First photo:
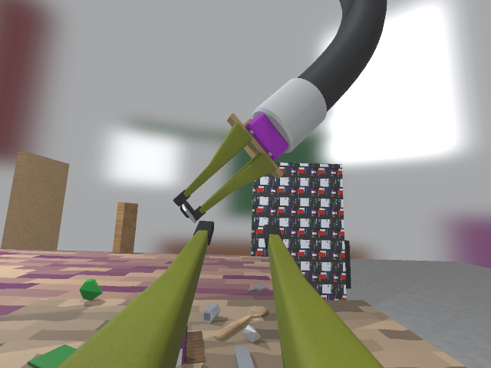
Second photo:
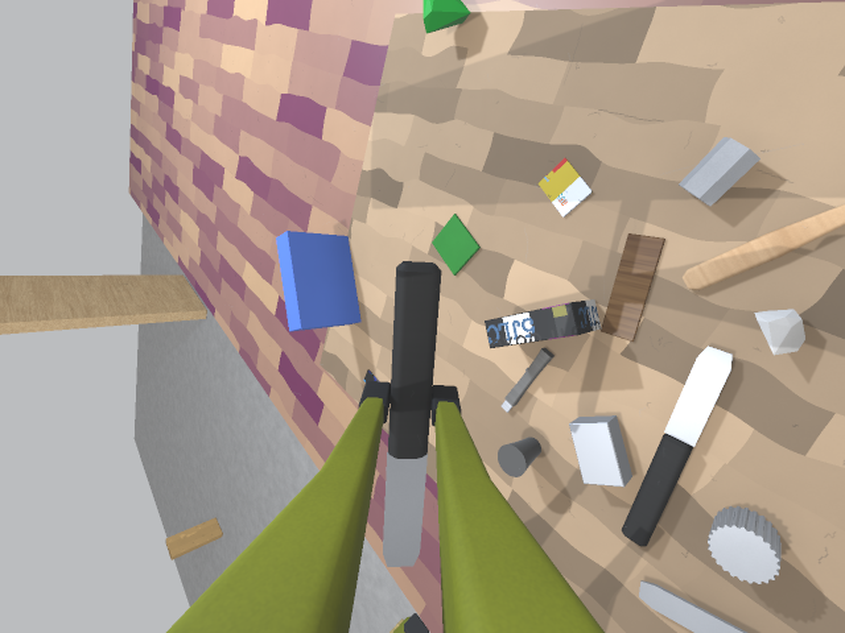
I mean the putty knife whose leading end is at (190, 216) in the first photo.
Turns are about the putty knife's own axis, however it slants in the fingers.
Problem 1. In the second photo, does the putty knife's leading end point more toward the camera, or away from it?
away
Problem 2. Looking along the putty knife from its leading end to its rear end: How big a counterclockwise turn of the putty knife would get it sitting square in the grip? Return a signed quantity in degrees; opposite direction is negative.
5
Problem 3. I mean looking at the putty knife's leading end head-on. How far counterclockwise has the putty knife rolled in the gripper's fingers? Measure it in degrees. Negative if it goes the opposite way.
-5
